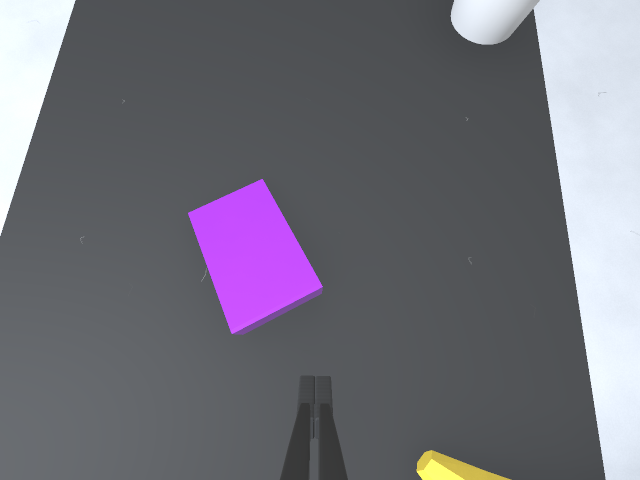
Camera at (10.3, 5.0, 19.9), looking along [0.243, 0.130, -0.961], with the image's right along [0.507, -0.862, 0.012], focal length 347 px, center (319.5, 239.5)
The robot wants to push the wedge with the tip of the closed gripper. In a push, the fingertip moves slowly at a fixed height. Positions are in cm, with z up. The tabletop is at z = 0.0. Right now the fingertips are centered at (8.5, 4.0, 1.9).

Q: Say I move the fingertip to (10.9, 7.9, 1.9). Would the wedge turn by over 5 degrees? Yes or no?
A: No
